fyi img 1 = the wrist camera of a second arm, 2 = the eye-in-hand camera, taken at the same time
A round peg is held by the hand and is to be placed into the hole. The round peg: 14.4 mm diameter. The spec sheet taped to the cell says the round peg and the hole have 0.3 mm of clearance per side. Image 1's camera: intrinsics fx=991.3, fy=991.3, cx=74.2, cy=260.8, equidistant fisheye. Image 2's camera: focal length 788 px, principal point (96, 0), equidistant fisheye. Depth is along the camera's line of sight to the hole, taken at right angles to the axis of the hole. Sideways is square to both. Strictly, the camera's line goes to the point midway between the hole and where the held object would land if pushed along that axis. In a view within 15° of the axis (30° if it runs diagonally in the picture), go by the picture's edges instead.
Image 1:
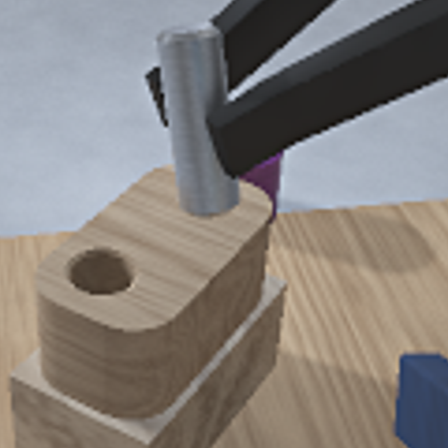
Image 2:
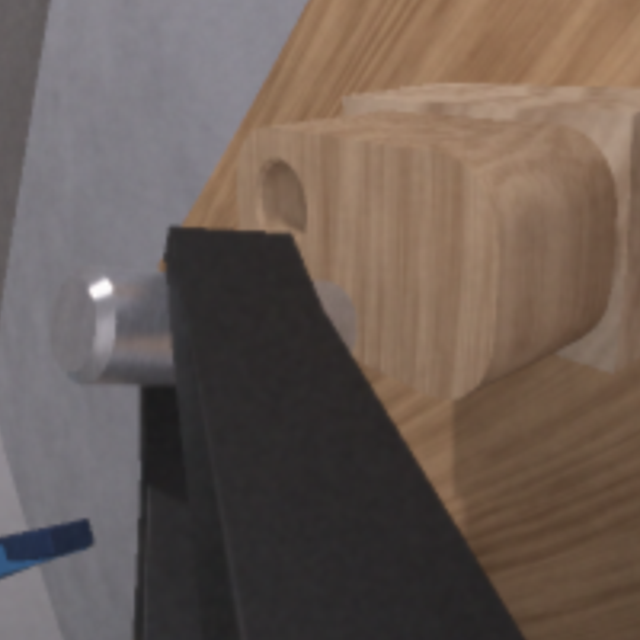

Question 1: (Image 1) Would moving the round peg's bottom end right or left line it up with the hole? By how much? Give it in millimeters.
Left, 24.2 mm
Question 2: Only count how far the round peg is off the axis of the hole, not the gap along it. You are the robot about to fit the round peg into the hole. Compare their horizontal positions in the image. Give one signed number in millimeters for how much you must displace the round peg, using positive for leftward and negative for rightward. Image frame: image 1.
+24.2 mm
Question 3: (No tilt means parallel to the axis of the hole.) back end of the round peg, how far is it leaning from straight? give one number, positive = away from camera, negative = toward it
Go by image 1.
+15°
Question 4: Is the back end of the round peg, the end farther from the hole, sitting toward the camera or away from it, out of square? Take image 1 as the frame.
Away from it
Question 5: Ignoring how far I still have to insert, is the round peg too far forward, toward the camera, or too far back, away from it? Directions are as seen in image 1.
It's too far back.
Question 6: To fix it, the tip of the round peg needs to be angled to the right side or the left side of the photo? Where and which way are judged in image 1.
It needs to be angled to the left side.
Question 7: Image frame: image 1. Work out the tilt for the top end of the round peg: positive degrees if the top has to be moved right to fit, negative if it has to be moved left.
+9°
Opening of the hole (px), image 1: (102, 271)
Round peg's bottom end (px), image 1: (211, 208)
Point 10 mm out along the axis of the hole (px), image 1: (102, 235)
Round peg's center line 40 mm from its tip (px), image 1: (188, 38)
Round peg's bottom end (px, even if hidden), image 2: (327, 328)
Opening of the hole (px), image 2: (279, 205)
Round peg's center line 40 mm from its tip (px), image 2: (89, 325)
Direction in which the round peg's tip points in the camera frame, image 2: [0.86, 0.24, 0.44]
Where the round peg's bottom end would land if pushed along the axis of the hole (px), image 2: (368, 316)
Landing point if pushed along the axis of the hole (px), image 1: (209, 236)
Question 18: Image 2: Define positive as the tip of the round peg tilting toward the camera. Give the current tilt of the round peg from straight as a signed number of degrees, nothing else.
-13
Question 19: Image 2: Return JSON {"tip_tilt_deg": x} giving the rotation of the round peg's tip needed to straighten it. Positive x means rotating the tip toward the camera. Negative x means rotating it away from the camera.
{"tip_tilt_deg": 13}
